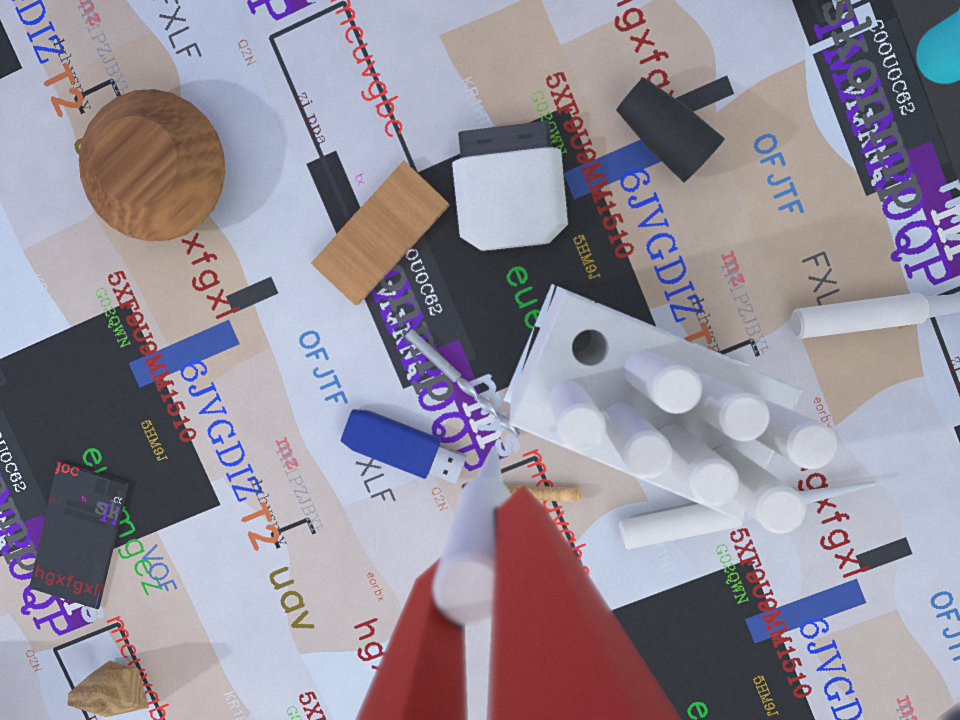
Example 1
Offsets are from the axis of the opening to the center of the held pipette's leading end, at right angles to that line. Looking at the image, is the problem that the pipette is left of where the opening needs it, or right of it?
It's left of it.
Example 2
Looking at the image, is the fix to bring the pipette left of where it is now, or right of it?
The fix is to bring it right.
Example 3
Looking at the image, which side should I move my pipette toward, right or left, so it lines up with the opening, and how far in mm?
Right, 28.6 mm
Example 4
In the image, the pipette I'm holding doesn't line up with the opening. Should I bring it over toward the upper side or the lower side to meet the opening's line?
upper
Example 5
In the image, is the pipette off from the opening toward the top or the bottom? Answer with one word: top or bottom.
bottom
